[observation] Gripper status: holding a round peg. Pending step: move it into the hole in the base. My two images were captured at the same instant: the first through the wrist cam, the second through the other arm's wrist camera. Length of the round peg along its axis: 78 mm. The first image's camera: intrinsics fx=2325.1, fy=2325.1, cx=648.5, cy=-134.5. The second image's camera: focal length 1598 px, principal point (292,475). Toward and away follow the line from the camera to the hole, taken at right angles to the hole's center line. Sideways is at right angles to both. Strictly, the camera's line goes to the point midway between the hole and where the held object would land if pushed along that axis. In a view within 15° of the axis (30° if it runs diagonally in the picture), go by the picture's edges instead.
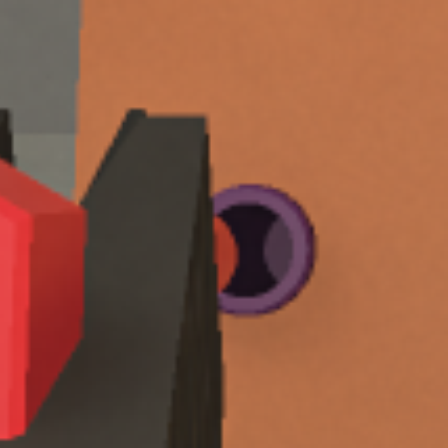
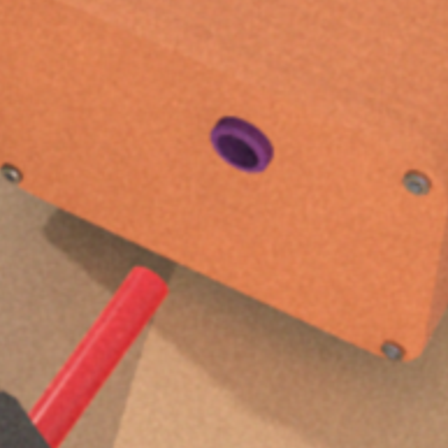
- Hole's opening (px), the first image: (246,250)
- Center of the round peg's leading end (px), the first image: (189,256)
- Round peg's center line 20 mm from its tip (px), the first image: (129,269)
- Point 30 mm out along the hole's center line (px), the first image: (175,251)
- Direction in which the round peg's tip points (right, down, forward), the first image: [0.00, 0.12, 0.99]
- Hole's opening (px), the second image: (237,151)
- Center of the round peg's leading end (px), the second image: (150,281)
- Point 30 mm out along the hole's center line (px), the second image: (147,288)
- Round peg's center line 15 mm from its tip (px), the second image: (99,352)
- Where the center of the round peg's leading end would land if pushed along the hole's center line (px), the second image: (235,153)
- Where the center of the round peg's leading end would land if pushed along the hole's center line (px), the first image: (254,254)
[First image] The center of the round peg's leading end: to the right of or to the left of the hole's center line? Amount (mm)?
0.7 mm right
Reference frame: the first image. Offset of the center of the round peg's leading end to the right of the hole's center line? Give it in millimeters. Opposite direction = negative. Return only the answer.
0.7
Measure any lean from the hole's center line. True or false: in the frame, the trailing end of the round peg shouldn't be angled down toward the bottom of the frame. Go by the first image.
True
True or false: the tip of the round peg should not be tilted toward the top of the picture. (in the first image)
True
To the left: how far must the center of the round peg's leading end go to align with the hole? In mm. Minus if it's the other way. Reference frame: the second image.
-0.1
